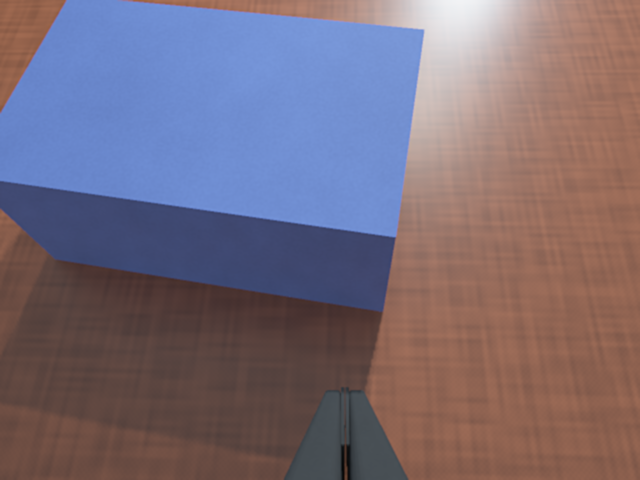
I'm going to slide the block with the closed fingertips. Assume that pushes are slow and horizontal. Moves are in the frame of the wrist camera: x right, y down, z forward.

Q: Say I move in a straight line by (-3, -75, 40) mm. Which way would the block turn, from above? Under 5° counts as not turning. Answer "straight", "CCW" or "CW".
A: CCW
